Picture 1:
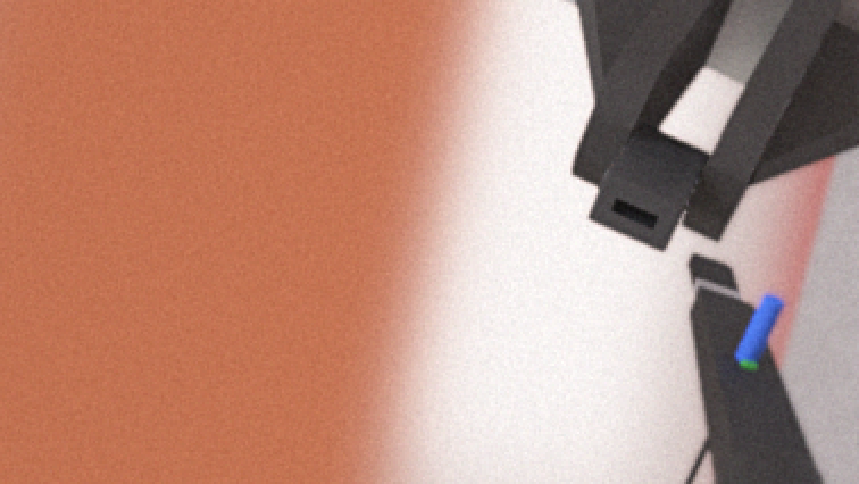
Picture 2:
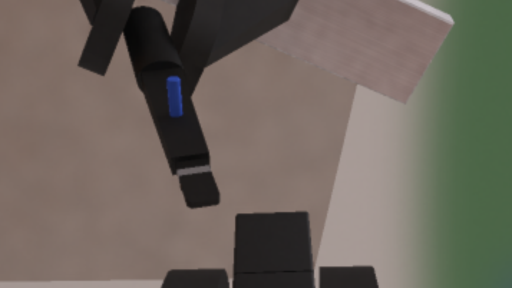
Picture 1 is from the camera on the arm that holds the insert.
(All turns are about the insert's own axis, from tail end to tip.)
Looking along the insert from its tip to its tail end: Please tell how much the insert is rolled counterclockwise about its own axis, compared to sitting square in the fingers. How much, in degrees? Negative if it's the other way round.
27
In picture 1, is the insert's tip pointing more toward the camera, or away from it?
Away
